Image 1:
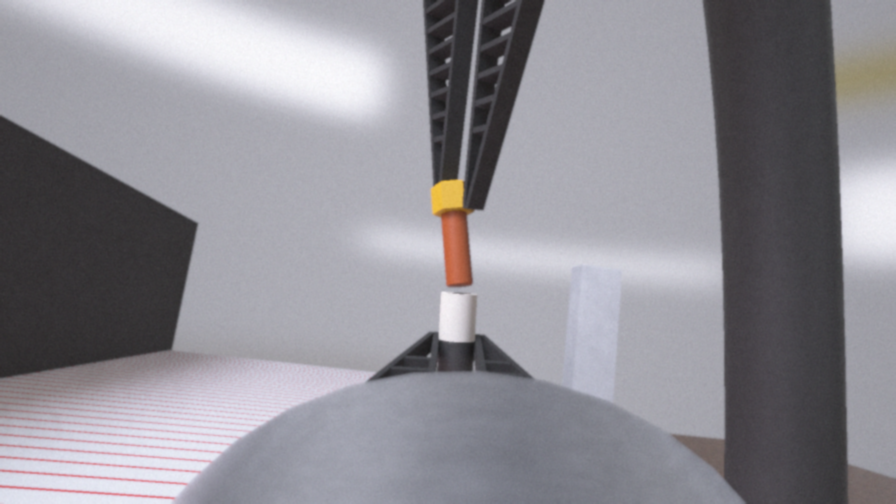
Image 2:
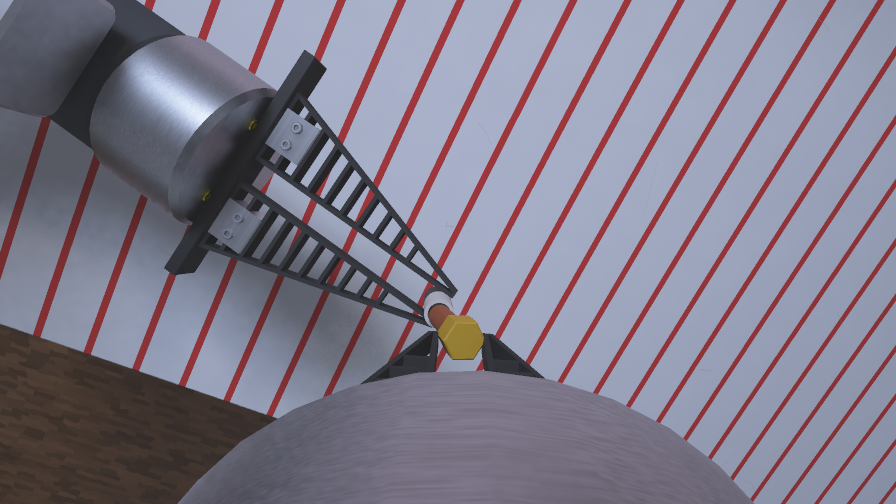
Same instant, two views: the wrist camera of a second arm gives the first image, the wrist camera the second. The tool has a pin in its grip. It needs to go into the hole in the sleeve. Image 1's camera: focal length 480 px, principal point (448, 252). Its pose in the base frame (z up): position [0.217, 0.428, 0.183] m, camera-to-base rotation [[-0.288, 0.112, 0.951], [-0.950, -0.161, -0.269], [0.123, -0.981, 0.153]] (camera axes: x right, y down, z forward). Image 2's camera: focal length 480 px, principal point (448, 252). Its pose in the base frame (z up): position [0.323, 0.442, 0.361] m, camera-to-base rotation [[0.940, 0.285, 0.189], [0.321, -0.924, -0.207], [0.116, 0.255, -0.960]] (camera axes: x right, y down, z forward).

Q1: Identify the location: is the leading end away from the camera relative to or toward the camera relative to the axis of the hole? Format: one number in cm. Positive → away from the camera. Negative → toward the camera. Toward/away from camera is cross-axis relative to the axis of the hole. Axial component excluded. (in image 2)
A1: 0.00

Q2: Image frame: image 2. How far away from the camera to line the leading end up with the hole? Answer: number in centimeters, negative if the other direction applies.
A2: 0.00

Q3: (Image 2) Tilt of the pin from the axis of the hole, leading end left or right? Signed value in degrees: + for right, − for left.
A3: -12

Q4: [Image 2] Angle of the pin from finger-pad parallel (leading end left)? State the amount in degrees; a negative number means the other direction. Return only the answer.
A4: 16

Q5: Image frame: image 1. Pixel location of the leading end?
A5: (459, 286)

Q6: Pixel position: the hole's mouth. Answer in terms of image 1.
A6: (459, 293)

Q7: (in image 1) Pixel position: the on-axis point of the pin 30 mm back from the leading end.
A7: (452, 194)

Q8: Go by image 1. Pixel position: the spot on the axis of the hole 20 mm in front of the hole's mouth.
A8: (462, 229)

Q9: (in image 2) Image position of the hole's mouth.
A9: (439, 314)

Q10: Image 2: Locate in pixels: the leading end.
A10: (439, 315)

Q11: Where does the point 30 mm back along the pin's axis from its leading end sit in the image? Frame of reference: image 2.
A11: (462, 338)

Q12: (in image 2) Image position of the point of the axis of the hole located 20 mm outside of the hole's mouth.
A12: (441, 329)

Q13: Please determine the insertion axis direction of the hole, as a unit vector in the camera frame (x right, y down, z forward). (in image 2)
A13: [-0.05, -0.13, 0.99]

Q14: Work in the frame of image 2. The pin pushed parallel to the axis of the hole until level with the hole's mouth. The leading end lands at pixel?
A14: (439, 314)

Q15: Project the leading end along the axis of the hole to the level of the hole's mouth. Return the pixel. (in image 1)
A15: (459, 293)
